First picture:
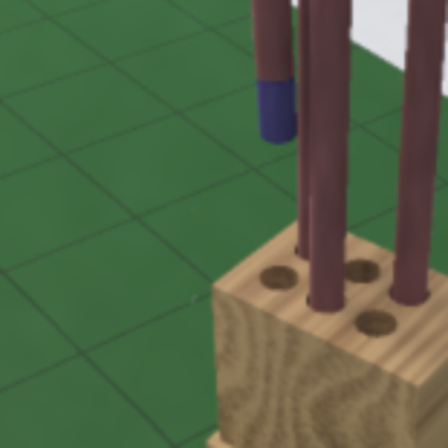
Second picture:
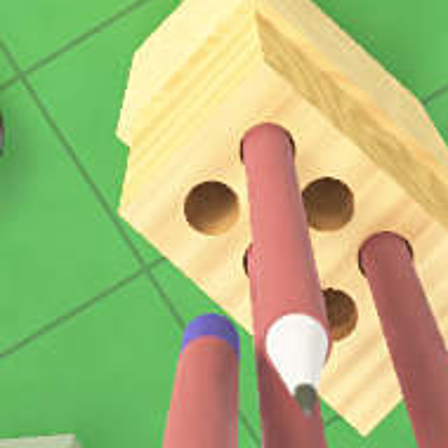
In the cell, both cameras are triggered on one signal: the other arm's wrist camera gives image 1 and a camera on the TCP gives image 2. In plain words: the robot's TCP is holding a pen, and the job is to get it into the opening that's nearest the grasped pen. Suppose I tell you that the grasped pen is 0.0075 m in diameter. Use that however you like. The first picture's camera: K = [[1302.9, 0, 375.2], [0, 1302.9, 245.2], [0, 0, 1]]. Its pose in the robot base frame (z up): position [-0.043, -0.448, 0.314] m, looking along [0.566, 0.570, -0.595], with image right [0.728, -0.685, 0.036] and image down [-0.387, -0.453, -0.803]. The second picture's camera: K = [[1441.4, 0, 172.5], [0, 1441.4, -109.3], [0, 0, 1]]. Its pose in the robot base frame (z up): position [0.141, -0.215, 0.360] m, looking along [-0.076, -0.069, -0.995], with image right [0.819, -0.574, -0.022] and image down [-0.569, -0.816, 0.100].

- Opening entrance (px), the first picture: (279, 278)
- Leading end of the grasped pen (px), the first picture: (279, 138)
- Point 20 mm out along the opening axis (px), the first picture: (278, 202)
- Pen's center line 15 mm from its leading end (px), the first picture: (275, 66)
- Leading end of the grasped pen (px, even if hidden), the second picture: (211, 340)
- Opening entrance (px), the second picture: (212, 208)
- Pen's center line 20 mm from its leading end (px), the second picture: (207, 381)
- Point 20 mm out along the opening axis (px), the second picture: (212, 252)
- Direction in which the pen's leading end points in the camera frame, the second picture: [0.05, 0.07, 1.00]
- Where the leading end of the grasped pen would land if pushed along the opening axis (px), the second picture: (210, 239)
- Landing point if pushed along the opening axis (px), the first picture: (280, 292)

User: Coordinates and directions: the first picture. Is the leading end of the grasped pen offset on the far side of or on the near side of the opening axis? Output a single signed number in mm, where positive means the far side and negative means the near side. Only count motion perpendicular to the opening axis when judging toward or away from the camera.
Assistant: -5

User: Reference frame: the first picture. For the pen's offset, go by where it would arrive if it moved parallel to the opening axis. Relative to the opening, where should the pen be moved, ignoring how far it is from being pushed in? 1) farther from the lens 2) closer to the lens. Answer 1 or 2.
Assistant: 1

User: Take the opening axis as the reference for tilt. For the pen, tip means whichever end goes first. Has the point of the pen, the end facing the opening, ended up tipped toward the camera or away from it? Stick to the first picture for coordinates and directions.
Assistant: Toward the camera

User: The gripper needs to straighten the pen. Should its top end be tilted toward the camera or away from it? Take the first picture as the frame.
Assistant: toward
